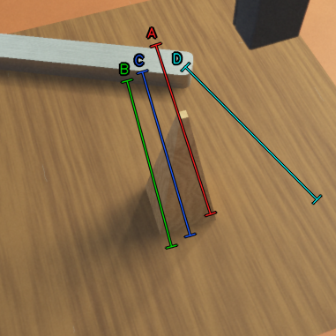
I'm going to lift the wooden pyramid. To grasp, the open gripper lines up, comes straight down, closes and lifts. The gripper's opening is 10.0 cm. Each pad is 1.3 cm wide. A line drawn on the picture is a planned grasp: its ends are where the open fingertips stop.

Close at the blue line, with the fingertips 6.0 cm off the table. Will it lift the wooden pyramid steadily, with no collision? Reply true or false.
true
